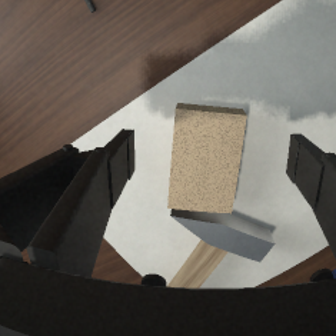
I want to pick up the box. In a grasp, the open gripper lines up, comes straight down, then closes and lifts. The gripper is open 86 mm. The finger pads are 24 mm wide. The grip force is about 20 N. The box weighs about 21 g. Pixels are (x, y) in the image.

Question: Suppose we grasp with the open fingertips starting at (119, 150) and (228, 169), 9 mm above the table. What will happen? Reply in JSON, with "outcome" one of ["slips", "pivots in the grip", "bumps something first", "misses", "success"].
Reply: {"outcome": "bumps something first"}
